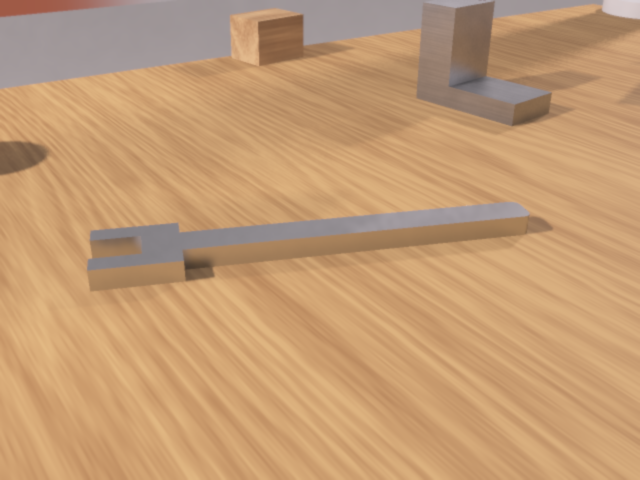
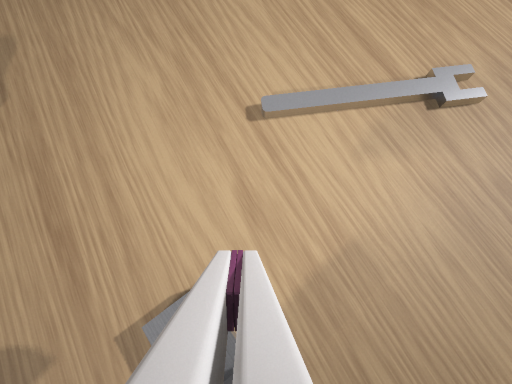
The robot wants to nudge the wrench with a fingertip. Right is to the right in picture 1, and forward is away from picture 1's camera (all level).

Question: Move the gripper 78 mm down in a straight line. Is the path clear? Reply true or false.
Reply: false
